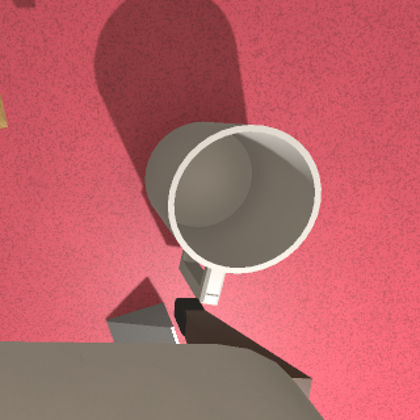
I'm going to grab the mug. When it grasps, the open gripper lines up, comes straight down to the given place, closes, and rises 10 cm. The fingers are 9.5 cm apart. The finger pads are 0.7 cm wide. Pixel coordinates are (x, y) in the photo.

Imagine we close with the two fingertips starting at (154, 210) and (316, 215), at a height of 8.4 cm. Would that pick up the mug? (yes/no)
yes
